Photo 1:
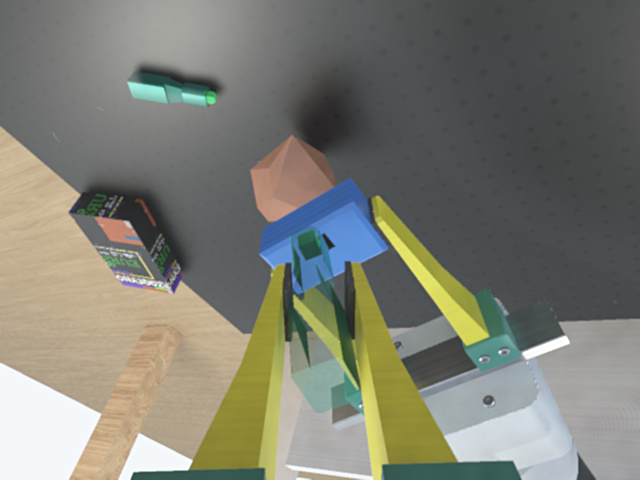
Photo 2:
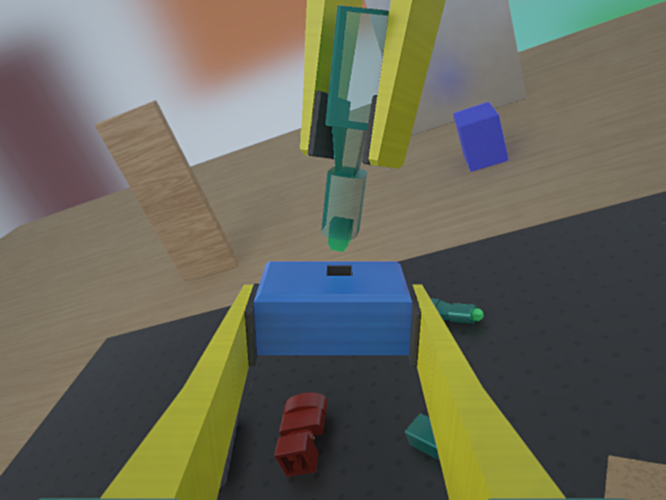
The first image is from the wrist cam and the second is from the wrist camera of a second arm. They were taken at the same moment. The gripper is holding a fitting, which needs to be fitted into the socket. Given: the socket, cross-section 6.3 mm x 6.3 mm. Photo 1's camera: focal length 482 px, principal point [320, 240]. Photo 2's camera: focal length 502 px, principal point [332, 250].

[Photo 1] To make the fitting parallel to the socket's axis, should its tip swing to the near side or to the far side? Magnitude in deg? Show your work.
If it were straight, the fitting would be seen about 37° from end-on
It's seen about 33° from end-on
Its tail end leans 37 - 33 = 4° to the near side, so its tip points to the far side
=> Near side, 4°
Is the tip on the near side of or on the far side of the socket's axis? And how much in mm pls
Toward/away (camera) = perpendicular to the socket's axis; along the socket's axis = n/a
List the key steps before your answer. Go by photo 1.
Photo 1: tip at [308, 235], socket at [321, 244]
Photo 2: tip at [338, 249], socket at [339, 270]
Let g be the gap along the axis, d the offset away from photo 1's camera, and s the offset to the right in photo 1
s ≈ -4.2 mm
In photo 1 it looks -2.7 mm out along the axis: 0.61 g + 0.79 d + 0.02 s = -2.7
In photo 2 it looks 5.8 mm out along the axis: 0.92 g - 0.33 d - 0.23 s = 5.8
Solving: g = 3.2 mm, d = -5.8 mm
=> Near side, 5.8 mm
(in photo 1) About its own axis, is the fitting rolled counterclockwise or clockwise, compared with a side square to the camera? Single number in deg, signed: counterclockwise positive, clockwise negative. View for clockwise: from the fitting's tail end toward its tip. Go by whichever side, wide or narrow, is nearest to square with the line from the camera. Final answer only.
17
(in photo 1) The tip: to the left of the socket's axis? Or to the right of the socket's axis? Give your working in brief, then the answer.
Tip at [308, 235], socket at [321, 244]
Gap along the axis ≈ 3.2 mm
Pushed straight in, it lands at [308, 230]
Its miss has a component of 13.1 px left
Scale that way ≈ 3.1 px/mm
Offset = 13.1 / 3.1 = 4.2 mm
=> Left
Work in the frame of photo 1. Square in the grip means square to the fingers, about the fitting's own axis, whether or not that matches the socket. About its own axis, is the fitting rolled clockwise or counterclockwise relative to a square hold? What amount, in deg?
Counterclockwise, 21°
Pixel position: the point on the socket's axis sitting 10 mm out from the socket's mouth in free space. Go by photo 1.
[321, 264]
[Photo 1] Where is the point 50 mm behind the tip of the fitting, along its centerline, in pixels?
[324, 355]
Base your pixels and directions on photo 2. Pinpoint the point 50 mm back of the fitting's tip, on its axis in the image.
[362, 51]
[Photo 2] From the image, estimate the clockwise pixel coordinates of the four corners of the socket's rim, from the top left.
[327, 265], [351, 265], [351, 275], [327, 275]
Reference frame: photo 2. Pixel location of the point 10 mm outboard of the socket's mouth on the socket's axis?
[339, 234]
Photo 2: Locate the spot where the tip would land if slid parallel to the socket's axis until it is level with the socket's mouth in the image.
[338, 259]
